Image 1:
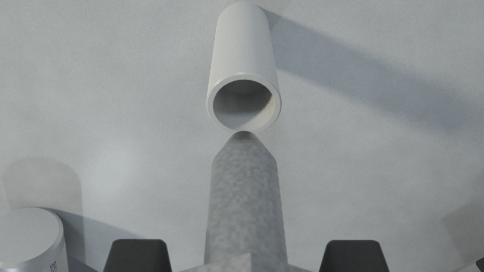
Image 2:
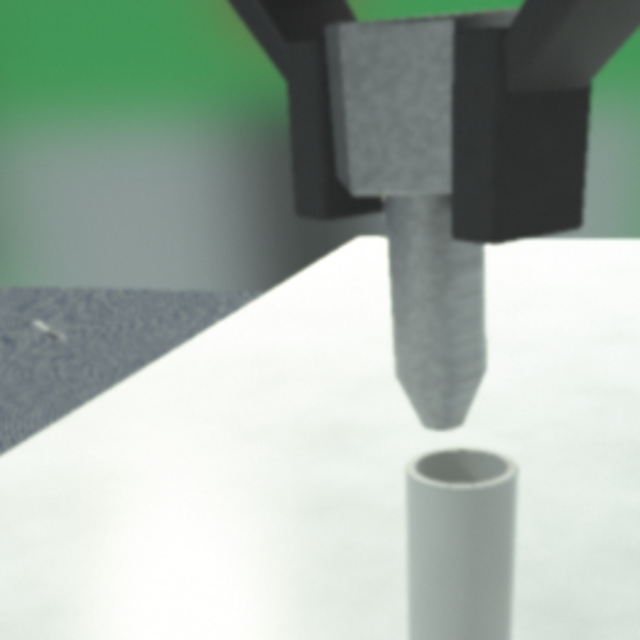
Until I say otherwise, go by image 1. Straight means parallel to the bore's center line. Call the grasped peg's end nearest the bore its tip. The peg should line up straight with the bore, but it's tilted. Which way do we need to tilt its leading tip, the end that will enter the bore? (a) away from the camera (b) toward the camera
a
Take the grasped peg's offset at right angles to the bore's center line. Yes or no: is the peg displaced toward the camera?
No
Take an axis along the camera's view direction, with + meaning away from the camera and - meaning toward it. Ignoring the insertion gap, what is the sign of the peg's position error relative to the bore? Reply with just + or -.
+
